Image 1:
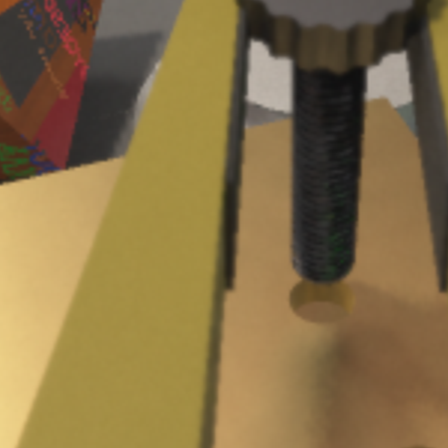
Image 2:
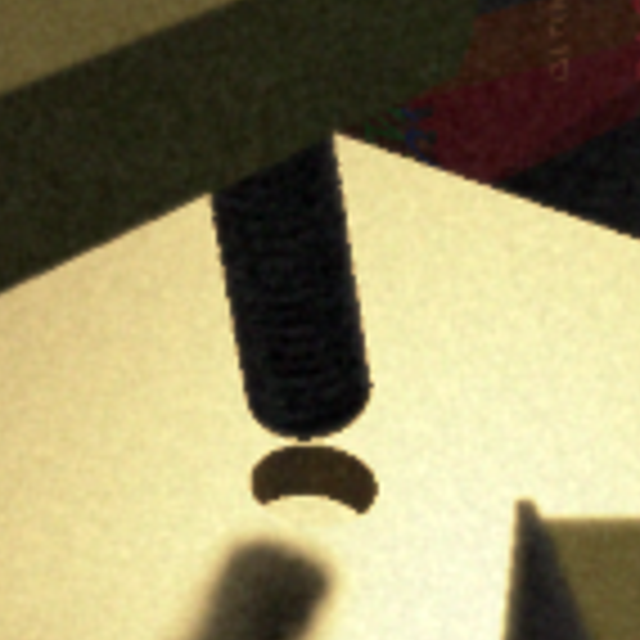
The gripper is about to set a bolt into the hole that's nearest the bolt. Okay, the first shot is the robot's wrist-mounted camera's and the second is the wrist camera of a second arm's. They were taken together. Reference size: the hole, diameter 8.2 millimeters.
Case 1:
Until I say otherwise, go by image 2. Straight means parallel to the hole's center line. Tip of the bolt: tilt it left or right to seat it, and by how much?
Left by 10°
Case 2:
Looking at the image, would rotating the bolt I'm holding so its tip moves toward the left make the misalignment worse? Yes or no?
No
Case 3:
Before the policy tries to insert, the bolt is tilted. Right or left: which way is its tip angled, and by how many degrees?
Right, 10 degrees
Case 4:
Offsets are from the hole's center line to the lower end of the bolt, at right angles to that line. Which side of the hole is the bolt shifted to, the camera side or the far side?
The camera side, 0.7 mm.
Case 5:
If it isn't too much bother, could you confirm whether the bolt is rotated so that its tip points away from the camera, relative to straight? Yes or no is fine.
Yes
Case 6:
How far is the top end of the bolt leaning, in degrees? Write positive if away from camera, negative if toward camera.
-10°
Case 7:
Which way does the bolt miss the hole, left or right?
left
